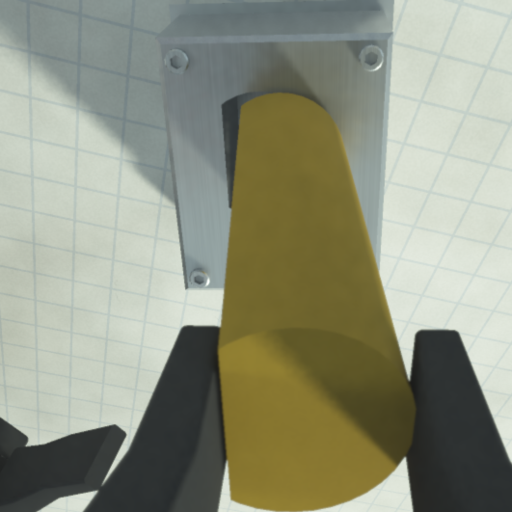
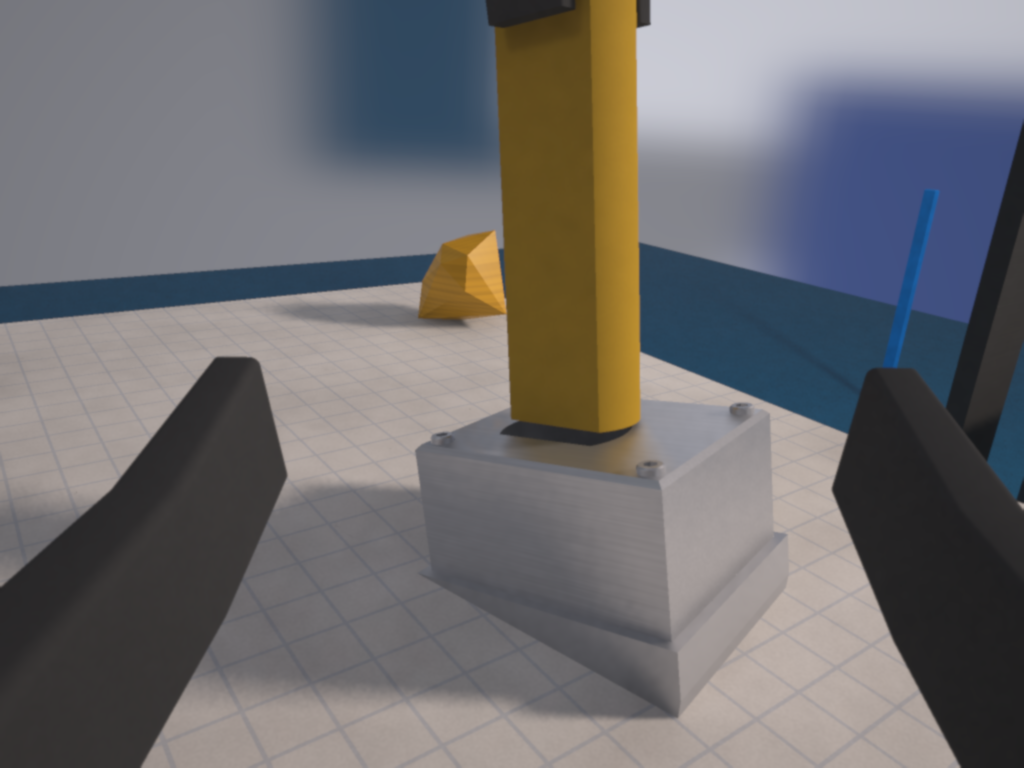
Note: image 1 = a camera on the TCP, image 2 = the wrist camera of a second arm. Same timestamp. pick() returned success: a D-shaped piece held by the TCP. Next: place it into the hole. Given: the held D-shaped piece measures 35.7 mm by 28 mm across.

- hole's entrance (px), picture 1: (261, 157)
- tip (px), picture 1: (280, 158)
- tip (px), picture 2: (574, 418)
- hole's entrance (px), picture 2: (565, 428)
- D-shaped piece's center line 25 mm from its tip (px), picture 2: (572, 328)
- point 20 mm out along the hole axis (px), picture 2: (558, 356)
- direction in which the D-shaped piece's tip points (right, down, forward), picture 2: [0.04, 0.98, 0.18]
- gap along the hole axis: 2 mm
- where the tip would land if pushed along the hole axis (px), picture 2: (575, 423)
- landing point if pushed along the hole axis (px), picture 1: (280, 156)
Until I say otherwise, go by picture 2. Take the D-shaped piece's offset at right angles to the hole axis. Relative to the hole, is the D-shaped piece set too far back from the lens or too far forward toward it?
Too far back from the lens, 4 mm.
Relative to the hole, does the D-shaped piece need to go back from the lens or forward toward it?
Forward toward the lens, 4 mm.
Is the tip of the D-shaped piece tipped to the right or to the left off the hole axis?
left
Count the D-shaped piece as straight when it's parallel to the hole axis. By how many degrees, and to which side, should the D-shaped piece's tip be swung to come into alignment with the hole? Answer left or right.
4 degrees, right
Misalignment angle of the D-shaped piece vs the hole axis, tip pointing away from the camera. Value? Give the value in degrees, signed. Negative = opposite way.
-3
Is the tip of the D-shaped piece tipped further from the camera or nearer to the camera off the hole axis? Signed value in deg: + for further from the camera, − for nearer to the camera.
-3
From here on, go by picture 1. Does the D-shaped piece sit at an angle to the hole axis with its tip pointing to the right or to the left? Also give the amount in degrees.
4° left
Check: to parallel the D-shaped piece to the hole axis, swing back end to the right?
no
